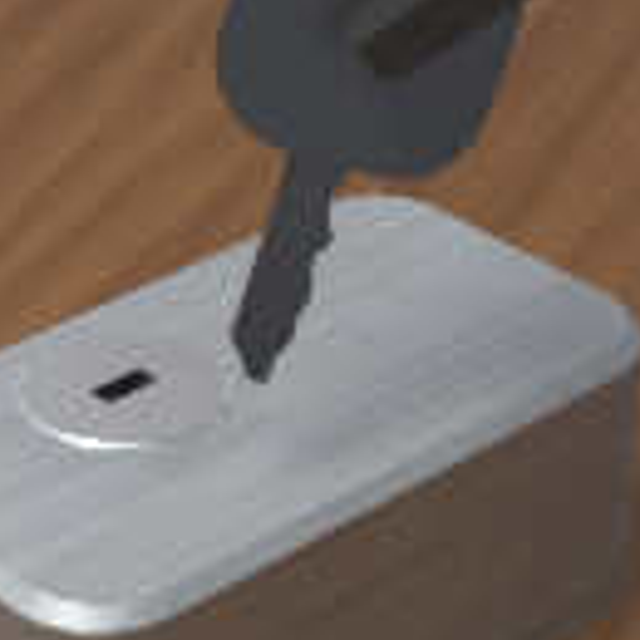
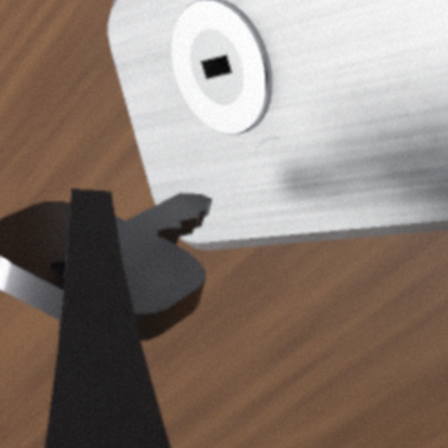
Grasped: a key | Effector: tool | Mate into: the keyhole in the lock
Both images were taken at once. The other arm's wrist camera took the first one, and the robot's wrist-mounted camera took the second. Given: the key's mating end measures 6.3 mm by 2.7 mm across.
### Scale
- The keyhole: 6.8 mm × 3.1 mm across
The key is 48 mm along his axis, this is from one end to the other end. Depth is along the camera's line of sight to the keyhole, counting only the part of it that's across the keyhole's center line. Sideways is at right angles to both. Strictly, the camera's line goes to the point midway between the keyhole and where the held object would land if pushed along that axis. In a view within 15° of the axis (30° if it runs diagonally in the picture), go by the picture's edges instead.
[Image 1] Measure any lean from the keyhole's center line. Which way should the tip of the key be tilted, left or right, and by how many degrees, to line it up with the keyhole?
Right, 17 degrees
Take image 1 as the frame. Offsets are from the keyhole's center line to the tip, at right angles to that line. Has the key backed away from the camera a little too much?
No
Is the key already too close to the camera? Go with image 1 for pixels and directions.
Yes
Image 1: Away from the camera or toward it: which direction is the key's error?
Toward the camera.
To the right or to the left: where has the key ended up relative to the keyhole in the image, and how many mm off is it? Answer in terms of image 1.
To the right, 12.6 mm
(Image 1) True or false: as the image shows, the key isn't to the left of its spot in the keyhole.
True
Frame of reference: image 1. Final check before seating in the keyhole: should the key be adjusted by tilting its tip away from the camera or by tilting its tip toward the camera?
It should be adjusted by tilting its tip 17° away from the camera.
